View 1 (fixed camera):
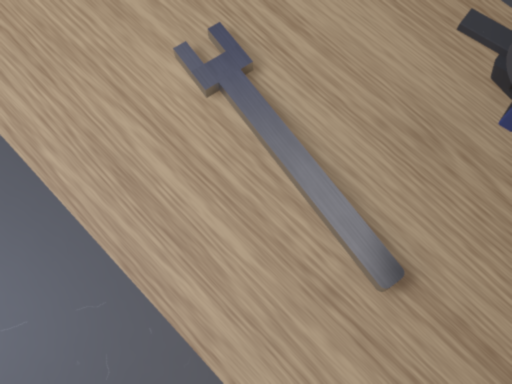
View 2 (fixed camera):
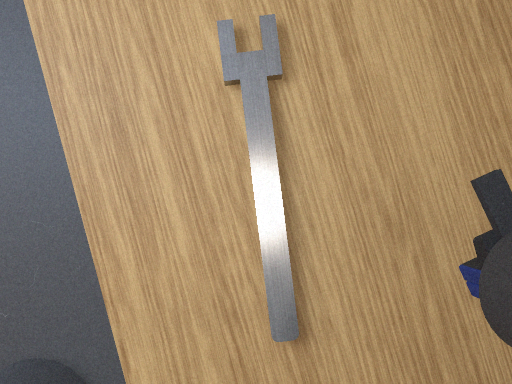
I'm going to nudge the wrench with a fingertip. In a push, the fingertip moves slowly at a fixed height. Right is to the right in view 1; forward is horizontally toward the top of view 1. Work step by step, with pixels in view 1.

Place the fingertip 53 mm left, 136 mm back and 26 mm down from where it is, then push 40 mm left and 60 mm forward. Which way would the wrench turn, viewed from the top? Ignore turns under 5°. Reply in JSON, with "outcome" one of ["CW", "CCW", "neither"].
Center of mass: (277, 139)
Path: (446, 362) to (365, 255)
The line of the push goes through the center of mass.
That leaves almost no lever to turn it.
Answer: {"outcome": "neither"}
